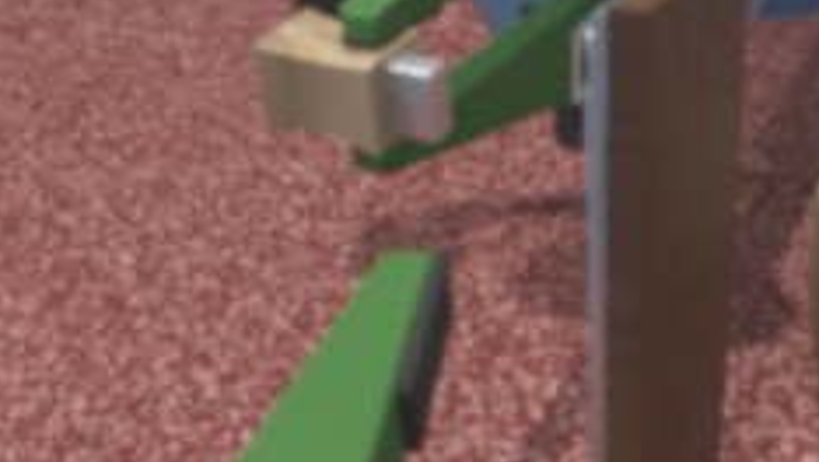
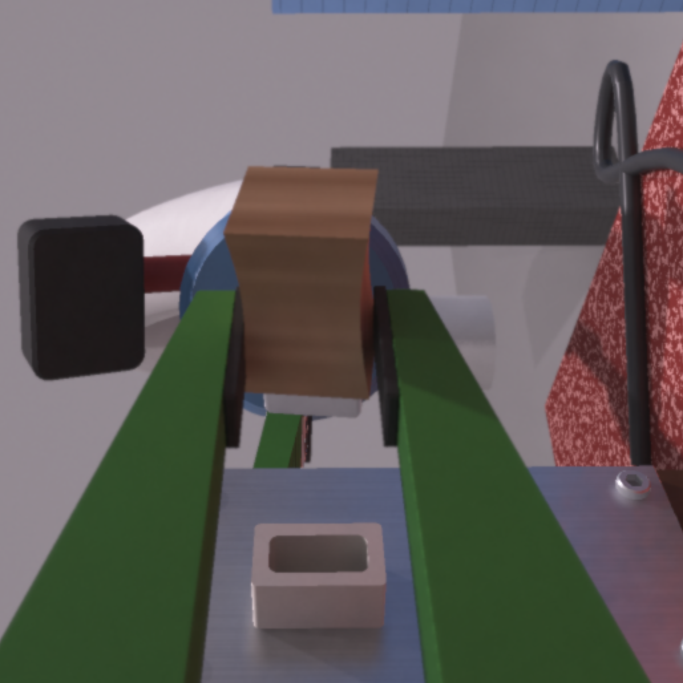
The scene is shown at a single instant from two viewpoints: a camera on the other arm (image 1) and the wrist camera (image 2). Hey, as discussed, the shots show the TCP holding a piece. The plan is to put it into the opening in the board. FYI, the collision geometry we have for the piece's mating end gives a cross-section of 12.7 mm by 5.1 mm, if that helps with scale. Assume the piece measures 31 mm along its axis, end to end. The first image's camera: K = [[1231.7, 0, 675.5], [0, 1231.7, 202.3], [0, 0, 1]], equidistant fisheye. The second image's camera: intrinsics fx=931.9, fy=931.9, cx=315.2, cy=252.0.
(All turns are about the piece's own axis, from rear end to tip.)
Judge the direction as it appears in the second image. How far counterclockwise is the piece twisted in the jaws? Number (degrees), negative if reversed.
-8
